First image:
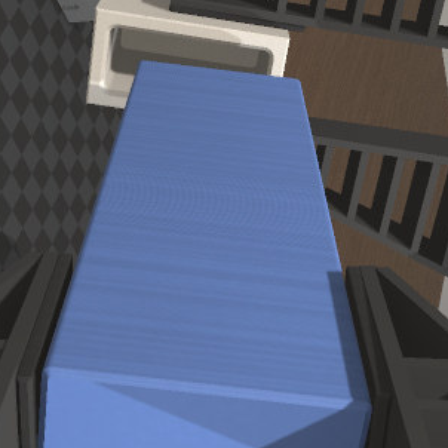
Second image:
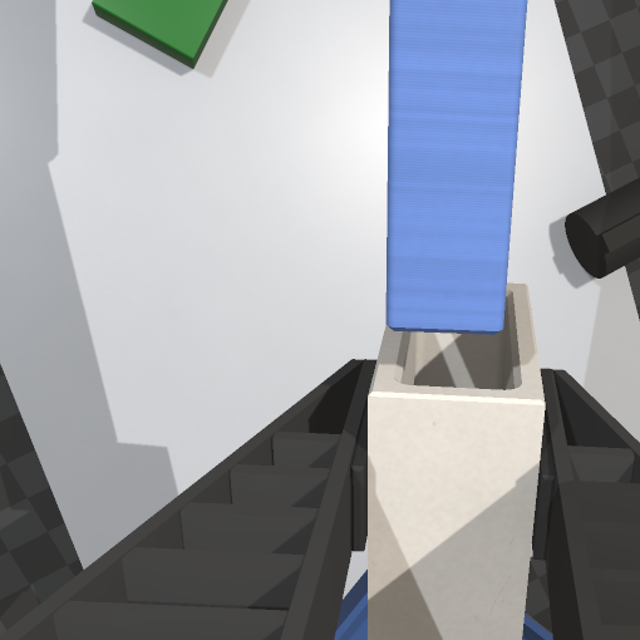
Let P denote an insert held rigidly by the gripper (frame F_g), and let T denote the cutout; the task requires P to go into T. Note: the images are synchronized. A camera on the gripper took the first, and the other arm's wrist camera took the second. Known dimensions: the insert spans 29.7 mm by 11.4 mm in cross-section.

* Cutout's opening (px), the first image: [186, 71]
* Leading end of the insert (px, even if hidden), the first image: [216, 98]
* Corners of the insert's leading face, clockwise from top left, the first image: [142, 62], [296, 81], [288, 134], [137, 116]
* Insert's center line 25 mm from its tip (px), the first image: [214, 143]
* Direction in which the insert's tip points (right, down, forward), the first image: [0.02, -0.43, 0.90]
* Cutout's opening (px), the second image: [460, 329]
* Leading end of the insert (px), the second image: [444, 283]
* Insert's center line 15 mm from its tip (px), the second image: [450, 147]
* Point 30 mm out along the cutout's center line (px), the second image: [473, 71]
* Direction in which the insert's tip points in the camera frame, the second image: [-0.06, 0.90, 0.43]
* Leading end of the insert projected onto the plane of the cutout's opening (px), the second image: [442, 349]
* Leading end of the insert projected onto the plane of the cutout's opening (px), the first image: [216, 86]

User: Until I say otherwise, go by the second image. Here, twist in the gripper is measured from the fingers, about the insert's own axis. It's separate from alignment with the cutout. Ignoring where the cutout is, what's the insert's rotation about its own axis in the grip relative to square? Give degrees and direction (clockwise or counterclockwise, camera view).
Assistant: 4° clockwise

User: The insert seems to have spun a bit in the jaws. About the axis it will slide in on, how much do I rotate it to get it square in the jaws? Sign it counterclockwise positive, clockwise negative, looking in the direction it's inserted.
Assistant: 4°

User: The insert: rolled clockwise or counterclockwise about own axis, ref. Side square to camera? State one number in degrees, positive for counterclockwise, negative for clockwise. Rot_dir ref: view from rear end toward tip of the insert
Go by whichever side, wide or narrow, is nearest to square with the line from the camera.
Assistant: 1

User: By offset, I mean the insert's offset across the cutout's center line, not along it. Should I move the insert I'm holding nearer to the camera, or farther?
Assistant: I should move it farther.

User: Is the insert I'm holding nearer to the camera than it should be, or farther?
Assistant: It's nearer than it should be.

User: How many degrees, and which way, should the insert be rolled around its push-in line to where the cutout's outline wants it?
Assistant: 2° clockwise.

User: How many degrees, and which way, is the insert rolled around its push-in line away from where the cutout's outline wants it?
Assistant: 2° counterclockwise.

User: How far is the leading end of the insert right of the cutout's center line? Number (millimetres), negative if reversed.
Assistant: -2

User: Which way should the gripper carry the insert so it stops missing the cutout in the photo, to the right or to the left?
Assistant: It should carry it to the right.

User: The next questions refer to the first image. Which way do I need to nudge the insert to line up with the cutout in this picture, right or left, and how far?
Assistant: Left, 6 mm

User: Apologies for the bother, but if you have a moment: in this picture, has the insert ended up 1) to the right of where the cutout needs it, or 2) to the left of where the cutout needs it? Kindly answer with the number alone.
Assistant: 1
